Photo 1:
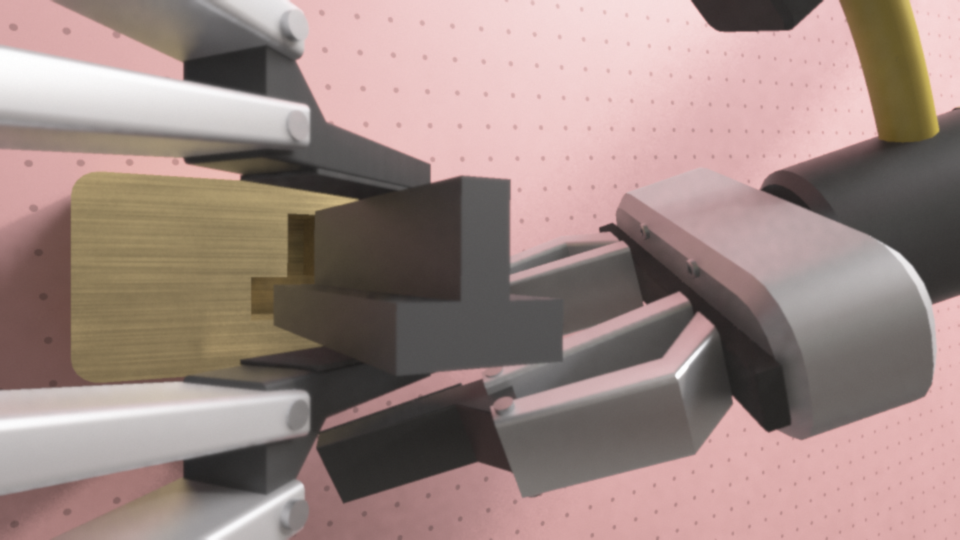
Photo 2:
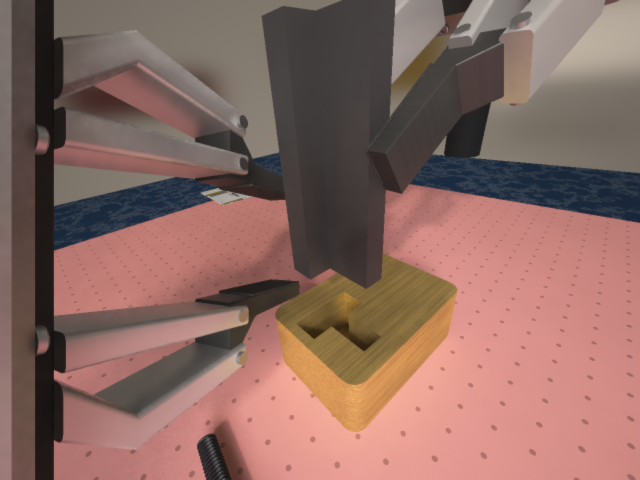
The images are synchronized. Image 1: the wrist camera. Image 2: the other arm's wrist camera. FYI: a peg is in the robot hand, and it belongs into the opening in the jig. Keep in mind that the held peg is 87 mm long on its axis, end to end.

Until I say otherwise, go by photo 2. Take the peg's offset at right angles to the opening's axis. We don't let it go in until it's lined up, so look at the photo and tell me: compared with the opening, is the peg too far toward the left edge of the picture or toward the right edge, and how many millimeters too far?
Toward the right edge, 0.7 mm
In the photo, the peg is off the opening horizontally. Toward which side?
The right side
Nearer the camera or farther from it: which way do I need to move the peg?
Nearer the camera.
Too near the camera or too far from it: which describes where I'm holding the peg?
Too far from it.
